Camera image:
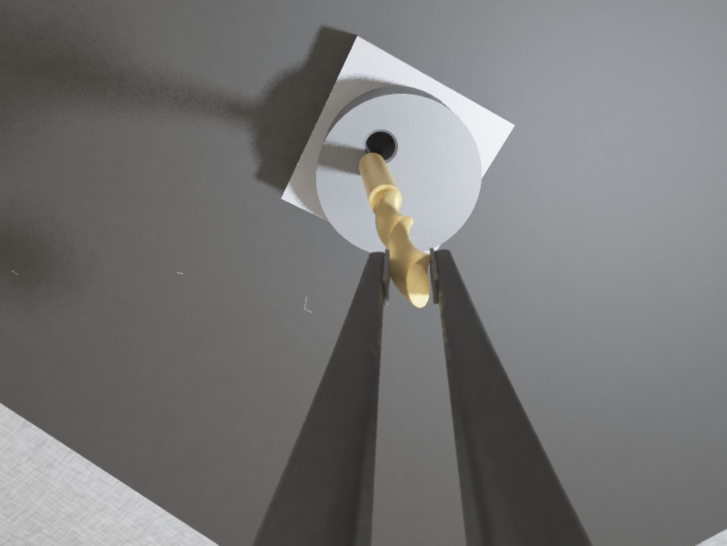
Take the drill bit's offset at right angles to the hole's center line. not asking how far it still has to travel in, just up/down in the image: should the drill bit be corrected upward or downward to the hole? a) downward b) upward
b
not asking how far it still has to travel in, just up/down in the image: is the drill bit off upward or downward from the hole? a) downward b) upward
a
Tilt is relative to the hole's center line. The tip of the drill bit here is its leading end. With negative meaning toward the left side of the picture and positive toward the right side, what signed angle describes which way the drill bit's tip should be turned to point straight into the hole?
+4°
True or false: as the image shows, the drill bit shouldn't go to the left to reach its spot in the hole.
True
